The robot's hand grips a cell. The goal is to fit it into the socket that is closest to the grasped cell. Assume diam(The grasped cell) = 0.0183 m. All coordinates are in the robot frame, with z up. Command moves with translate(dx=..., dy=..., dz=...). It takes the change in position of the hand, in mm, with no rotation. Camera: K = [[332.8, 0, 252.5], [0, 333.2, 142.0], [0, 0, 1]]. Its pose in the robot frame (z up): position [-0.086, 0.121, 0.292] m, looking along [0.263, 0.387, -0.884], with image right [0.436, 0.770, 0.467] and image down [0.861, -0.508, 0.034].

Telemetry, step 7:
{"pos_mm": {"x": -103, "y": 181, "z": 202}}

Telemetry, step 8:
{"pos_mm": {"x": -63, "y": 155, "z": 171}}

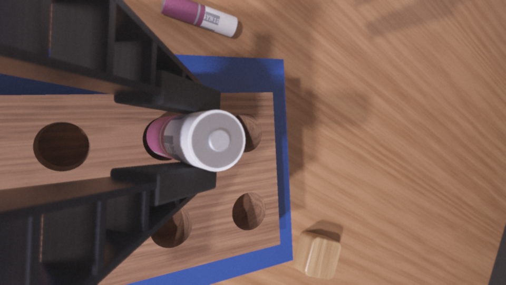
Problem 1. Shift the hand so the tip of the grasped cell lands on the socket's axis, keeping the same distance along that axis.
translate(dx=1, dy=-1, dz=0)
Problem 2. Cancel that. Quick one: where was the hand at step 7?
{"x": -103, "y": 181, "z": 202}
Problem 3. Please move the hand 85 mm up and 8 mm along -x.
translate(dx=-8, dy=0, dz=85)
